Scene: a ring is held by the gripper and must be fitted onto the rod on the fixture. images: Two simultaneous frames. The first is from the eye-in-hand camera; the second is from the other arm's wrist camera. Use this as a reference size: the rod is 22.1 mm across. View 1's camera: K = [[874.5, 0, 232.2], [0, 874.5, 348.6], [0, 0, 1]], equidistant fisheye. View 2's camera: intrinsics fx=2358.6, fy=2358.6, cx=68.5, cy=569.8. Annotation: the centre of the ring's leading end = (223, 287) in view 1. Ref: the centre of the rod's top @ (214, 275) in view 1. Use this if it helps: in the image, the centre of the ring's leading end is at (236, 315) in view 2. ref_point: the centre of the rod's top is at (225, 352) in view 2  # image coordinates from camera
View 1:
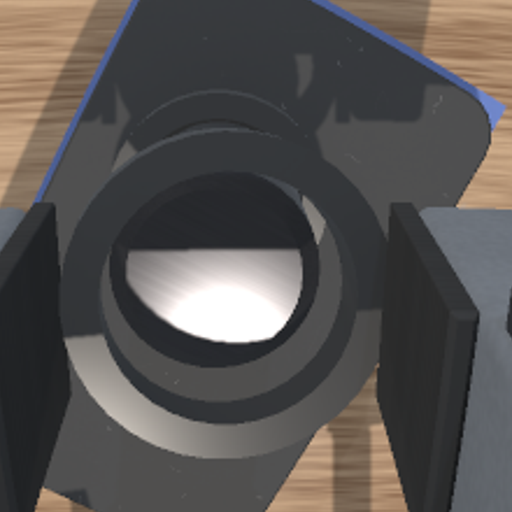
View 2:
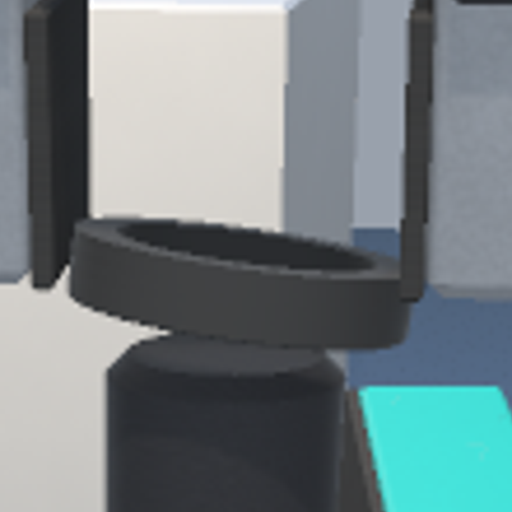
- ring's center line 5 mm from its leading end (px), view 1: (228, 299)
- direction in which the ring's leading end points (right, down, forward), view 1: [-0.12, -0.29, 0.95]
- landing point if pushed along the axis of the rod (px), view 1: (223, 276)
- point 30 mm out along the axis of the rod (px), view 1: (208, 400)
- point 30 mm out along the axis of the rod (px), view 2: (232, 17)
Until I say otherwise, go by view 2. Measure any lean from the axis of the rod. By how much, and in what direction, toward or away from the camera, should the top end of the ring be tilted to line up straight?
4° toward the camera
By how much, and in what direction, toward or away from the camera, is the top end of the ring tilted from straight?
4° away from the camera
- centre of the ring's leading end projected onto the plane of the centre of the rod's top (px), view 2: (235, 352)
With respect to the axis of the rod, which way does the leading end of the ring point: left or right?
left
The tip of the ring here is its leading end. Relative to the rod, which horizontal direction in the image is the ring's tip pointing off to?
Left
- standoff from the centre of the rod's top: 3.5 mm
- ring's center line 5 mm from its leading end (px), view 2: (244, 261)
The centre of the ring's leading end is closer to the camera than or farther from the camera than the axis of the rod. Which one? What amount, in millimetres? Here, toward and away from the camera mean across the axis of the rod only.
0.2 mm closer
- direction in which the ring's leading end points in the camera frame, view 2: [-0.13, 0.96, 0.26]
